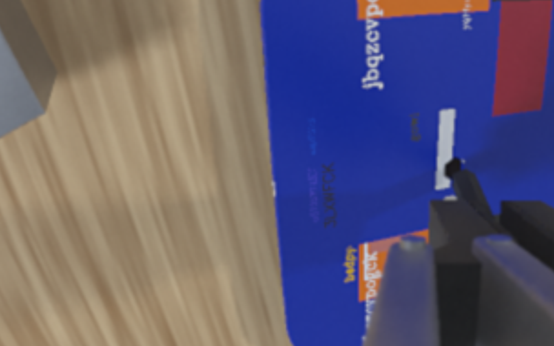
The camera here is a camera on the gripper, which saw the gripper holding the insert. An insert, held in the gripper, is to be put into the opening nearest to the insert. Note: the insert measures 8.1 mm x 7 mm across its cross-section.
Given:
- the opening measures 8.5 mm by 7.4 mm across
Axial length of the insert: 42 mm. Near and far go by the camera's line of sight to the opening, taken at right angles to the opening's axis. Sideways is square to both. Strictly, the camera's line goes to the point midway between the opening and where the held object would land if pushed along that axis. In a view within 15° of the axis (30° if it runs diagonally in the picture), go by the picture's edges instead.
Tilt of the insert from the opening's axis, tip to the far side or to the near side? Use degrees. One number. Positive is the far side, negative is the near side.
+16
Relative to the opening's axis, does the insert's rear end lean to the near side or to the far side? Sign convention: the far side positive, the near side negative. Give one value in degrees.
-16
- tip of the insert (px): (463, 179)
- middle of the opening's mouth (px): (454, 169)
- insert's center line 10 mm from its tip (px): (469, 194)
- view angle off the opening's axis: 40°
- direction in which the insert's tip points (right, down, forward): [0.00, -0.51, 0.86]
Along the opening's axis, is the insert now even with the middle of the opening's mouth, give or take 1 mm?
no
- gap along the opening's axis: 7.3 mm
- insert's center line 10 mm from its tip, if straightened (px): (480, 194)
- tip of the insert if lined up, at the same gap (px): (466, 179)
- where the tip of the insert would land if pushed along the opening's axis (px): (452, 169)
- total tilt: 20°
